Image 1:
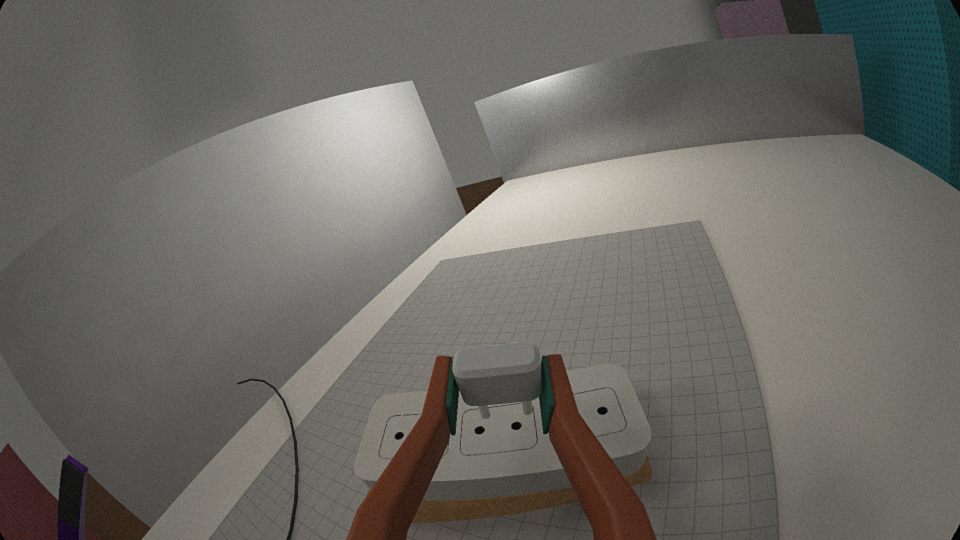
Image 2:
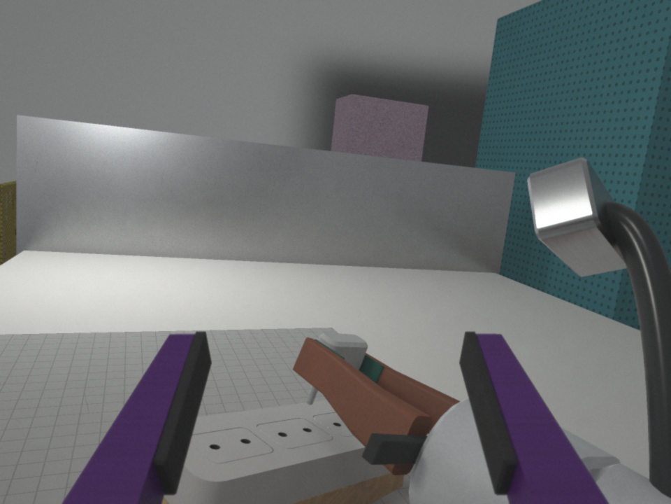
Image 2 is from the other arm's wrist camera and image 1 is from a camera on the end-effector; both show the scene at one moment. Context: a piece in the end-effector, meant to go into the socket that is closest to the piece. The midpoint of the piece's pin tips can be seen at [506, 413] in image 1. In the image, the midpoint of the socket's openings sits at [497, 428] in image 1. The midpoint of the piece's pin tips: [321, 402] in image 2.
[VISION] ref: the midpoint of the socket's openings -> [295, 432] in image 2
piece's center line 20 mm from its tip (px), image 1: [501, 389]
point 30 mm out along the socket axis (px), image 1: [486, 389]
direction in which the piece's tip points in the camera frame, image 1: [0.16, 0.81, 0.56]
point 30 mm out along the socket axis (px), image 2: [305, 382]
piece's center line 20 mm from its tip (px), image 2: [332, 371]
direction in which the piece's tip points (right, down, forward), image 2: [-0.34, 0.93, 0.14]
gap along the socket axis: 21 mm
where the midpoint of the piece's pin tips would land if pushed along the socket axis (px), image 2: [313, 436]
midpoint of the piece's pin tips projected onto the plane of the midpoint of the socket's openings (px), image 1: [513, 439]

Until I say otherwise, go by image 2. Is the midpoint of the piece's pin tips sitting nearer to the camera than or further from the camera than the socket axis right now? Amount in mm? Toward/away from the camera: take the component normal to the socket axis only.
0 mm

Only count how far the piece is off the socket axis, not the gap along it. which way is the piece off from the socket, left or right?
right

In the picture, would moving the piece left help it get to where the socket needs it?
Yes

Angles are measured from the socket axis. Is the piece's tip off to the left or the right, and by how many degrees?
The left, 8.0°

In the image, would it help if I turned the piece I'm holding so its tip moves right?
Yes

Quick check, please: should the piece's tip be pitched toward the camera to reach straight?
Yes

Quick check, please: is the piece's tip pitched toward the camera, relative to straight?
No
